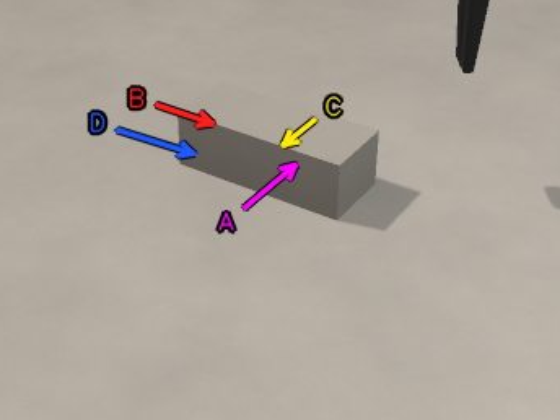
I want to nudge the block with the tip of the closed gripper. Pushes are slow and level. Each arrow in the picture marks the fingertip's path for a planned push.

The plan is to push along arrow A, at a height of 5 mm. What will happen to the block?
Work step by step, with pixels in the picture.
The push goes from (244, 207) to (295, 165).
In the picture, it goes mostly right.
The center of mass is at (276, 147). Projected to the push's height, it's at (276, 165).
The push's line passes below the center of mass.
Pushing right, below the center of mass, turns it counterclockwise.
Answer: It slides, and turns counterclockwise by about 25° (seen from above).
